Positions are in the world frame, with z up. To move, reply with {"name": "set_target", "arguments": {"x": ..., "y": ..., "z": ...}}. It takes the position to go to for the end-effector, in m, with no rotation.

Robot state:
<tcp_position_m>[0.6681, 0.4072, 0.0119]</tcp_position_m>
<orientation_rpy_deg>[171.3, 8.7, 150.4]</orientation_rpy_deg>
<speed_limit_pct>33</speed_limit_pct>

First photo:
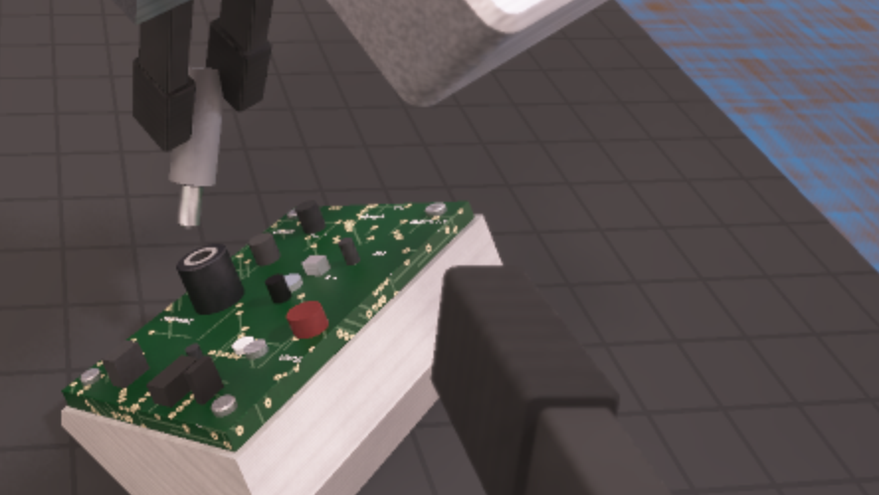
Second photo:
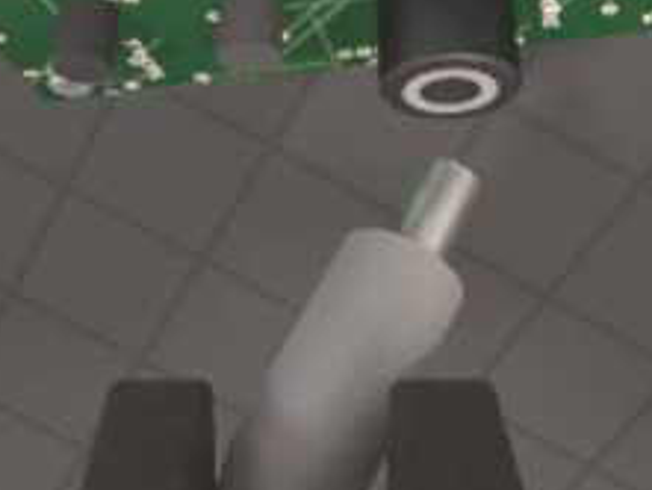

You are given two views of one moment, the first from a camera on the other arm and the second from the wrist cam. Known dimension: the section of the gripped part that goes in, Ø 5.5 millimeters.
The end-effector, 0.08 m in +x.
{"name": "set_target", "arguments": {"x": 0.7481, "y": 0.4072, "z": 0.0119}}

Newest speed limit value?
33%
